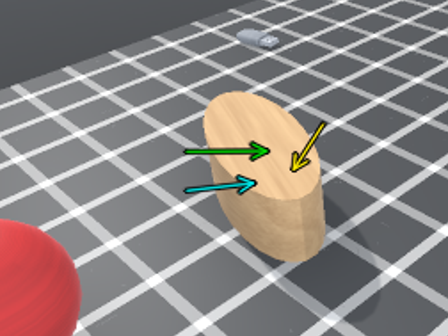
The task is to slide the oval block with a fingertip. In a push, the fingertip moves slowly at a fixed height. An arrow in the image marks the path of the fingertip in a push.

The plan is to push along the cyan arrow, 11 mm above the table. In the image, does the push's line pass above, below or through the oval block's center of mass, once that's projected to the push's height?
Through it

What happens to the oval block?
It slides along with almost no turn.
